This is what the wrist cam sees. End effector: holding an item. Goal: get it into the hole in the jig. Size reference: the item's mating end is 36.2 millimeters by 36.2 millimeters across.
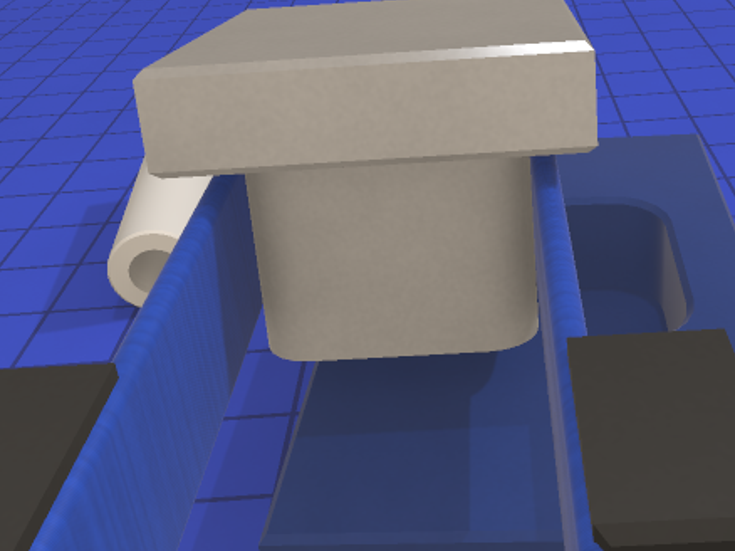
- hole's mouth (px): (545, 262)
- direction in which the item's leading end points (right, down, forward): [0.07, 0.96, 0.29]
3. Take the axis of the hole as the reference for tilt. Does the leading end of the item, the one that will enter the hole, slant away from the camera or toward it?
toward
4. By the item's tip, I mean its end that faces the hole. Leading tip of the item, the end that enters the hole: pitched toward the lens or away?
Toward the lens
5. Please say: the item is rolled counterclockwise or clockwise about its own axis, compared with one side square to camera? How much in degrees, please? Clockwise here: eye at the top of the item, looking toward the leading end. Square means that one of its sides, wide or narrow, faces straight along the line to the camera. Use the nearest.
clockwise, 7°
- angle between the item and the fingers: 99°
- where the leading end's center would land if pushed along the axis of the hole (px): (412, 319)
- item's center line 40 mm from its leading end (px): (384, 22)
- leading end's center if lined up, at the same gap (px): (544, 240)
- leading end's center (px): (410, 296)
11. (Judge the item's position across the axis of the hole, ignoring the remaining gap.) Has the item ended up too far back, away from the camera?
No
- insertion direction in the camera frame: [0.07, 0.90, 0.43]
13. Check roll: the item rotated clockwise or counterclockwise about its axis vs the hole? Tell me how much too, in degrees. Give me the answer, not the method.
counterclockwise, 3°
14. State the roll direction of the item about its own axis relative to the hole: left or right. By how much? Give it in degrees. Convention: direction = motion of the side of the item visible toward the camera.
right, 3°
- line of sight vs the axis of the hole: 58°
